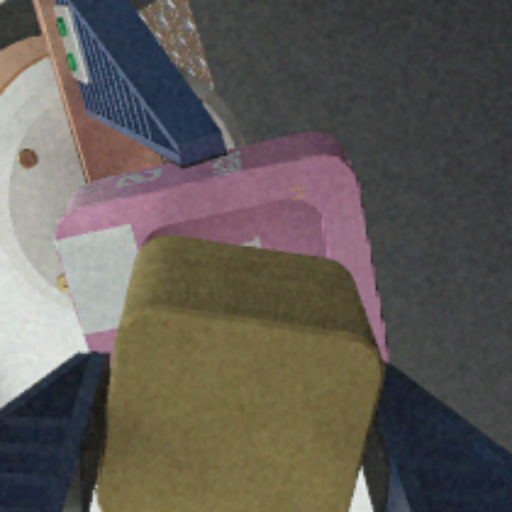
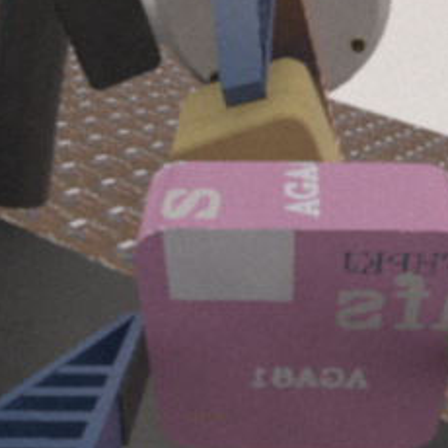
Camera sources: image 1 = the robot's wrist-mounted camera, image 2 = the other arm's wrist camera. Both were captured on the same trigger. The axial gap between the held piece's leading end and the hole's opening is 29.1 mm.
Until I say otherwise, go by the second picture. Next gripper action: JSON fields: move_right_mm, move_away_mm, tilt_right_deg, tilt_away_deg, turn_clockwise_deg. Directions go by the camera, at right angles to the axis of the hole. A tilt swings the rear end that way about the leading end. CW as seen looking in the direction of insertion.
{"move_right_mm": 5.6, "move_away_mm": 1.1, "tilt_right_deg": 0, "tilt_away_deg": 0, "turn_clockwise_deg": -22}

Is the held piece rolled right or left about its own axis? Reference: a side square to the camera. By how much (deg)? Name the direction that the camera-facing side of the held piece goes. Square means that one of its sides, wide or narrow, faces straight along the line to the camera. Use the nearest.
25 degrees left

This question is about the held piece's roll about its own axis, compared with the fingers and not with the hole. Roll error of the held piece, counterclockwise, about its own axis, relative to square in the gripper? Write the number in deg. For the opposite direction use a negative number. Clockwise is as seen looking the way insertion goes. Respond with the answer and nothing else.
-7
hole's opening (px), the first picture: [243, 297]
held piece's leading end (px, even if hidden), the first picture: [231, 346]
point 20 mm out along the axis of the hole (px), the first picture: [247, 350]
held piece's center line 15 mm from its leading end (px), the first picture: [233, 400]
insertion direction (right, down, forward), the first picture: [0.05, -0.39, 0.92]
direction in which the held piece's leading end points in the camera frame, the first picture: [0.05, -0.39, 0.92]
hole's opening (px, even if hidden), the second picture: [286, 298]
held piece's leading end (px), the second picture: [258, 192]
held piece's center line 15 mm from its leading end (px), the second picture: [260, 151]
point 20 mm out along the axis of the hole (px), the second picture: [286, 225]
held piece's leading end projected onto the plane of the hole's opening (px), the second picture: [254, 292]
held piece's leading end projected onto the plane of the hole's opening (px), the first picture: [229, 268]

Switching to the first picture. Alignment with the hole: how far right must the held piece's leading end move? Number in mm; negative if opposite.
+2.2

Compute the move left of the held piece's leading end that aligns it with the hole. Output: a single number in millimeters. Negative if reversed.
-2.2
